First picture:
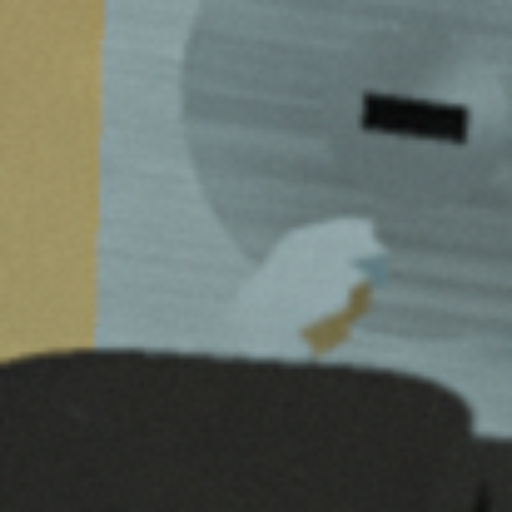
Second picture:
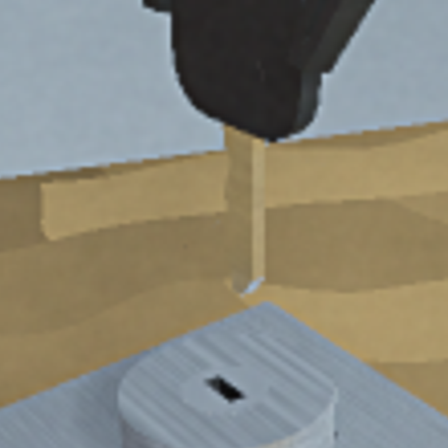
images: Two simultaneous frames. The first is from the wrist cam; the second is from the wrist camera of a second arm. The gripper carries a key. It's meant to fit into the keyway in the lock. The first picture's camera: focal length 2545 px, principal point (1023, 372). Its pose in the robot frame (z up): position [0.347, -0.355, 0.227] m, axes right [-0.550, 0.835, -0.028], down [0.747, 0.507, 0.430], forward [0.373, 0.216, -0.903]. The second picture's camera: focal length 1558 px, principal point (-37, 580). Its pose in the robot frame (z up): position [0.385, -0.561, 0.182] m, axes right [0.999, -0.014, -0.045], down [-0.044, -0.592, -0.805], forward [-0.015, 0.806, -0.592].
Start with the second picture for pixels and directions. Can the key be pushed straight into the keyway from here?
No. Tilt the key's rear end 3° closer to the camera, pivoting on its leading end. Twist it 4° clockwise, as seen from its rear end. Shift the key 3 mm left and 2 mm closer to the camera. Then slide it straight in.
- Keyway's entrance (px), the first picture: (415, 118)
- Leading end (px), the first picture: (357, 236)
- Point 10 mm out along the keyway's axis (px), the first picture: (377, 154)
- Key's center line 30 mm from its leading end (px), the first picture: (215, 427)
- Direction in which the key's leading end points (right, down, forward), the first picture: [0.00, -0.38, 0.93]
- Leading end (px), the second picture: (243, 290)
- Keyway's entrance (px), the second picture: (224, 389)
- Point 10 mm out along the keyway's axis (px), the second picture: (221, 330)
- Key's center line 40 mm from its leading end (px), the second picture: (242, 2)
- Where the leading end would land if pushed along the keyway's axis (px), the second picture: (247, 379)
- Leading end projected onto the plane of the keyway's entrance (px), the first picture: (413, 176)
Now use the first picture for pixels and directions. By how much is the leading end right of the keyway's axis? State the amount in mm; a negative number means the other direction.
0
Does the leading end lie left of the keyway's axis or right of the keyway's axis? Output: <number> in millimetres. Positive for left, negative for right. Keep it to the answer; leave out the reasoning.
0
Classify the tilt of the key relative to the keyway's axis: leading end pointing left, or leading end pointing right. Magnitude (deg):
Left, 1°
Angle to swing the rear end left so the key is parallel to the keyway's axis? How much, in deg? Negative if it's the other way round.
1
